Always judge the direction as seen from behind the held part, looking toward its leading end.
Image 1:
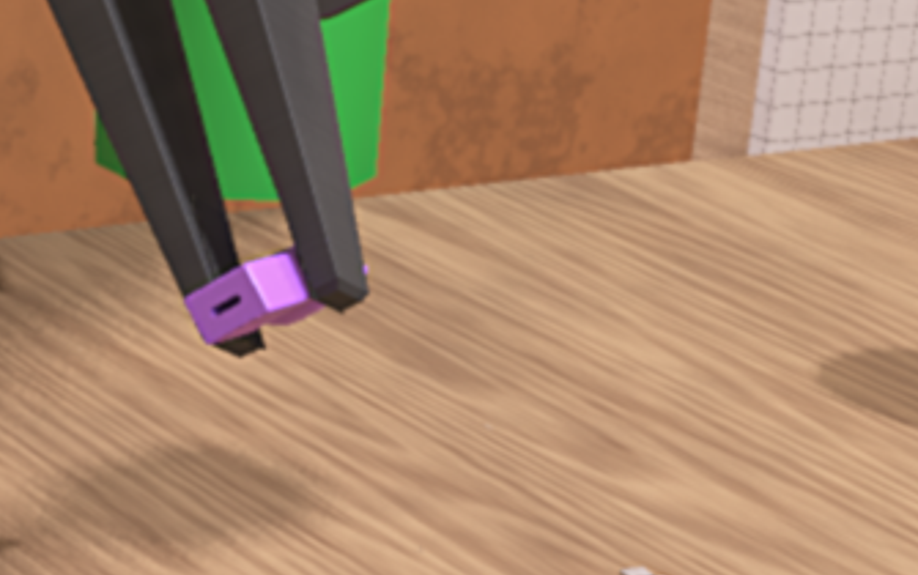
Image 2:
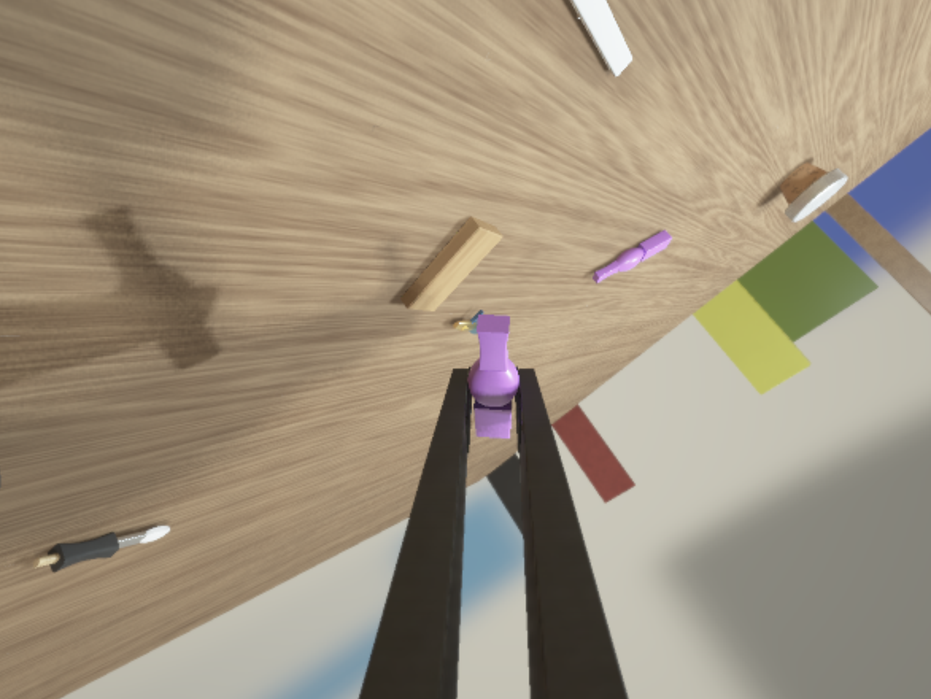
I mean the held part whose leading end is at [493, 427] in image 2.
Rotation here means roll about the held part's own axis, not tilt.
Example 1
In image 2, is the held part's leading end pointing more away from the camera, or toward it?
Away
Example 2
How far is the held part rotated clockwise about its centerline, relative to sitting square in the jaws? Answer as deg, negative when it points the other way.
4
